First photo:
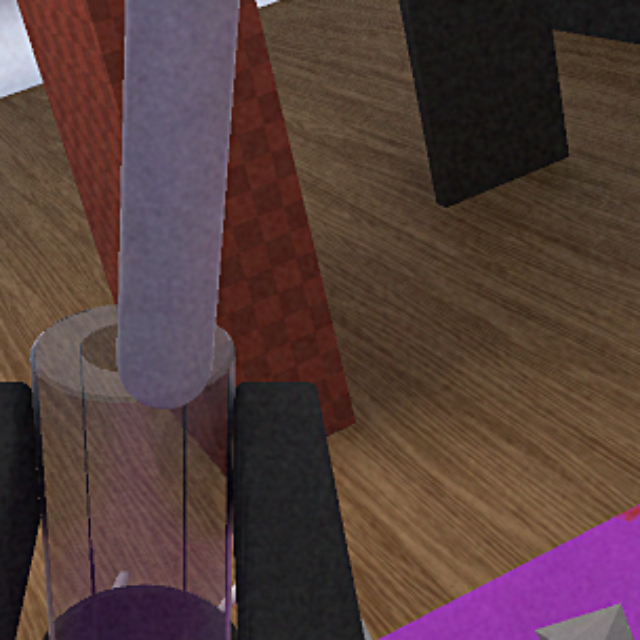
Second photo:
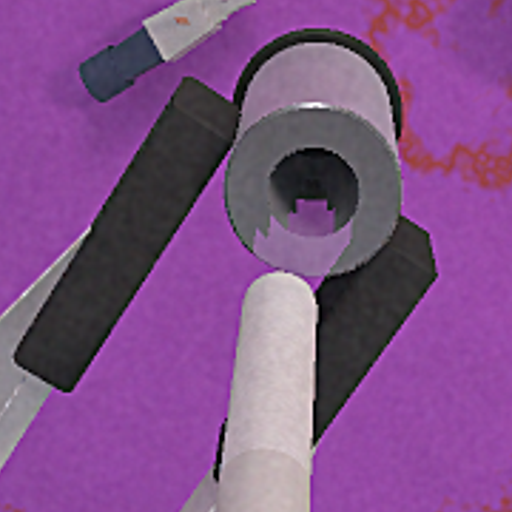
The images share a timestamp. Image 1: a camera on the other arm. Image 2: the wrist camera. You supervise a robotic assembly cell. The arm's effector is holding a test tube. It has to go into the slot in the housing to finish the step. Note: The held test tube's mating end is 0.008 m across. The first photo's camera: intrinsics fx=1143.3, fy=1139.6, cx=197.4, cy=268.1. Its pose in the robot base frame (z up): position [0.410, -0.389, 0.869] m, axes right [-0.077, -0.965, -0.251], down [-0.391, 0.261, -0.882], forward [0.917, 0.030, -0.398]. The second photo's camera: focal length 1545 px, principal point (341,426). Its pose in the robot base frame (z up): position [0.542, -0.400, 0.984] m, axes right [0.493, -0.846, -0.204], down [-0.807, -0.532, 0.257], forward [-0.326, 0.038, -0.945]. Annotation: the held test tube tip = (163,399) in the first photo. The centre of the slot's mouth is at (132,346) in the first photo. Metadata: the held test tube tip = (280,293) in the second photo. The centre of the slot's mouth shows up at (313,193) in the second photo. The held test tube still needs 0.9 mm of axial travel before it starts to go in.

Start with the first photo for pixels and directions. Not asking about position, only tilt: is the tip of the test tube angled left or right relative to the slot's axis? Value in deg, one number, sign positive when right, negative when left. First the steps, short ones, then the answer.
Tip at (163,399)
30 mm back along its center line: (179,64)
If it were straight, that would be at (157,52)
The difference has a component of 20.6 px right
At about 13.63 px/mm, that's 20.6 / 13.63 = 1.5 mm
Its rear end leans asin(1.5 / 30) = 3° that way, so its tip points left
Answer: -3
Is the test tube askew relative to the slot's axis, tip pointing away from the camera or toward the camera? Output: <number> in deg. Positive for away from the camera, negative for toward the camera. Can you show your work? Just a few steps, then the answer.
If it were straight, the test tube would be seen about 59° from end-on
It's seen about 54° from end-on
Its rear end leans 59 - 54 = 5° toward the camera, so its tip points away from the camera
Answer: +5
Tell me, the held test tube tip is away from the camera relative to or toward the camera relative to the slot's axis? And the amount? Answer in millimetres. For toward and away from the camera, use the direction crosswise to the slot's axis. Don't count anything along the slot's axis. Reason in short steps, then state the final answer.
The first photo: tip at (163,399), slot at (132,346)
The second photo: tip at (280,293), slot at (313,193)
Let g be the gap along the axis, d the offset away from the first photo's camera, and s the offset to the right in the first photo
s ≈ 2.6 mm
In the first photo it looks -4.6 mm out along the axis: 0.88 g + 0.47 d - 0.01 s = -4.6
In the second photo it looks 11.1 mm out along the axis: 0.26 g - 0.85 d + 0.45 s = 11.1
Solving: g = 0.9 mm, d = -11.4 mm
Answer: 11.4 mm toward
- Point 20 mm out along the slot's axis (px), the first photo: (127,145)
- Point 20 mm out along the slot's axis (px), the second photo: (310,248)
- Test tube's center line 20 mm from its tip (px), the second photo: (273,379)
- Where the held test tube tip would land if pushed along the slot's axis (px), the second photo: (281,290)
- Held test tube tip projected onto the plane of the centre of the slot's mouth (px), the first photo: (163,408)
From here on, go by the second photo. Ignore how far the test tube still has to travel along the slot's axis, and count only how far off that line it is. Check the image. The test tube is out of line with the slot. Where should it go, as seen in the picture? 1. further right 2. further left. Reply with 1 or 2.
1
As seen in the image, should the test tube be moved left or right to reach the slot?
Right
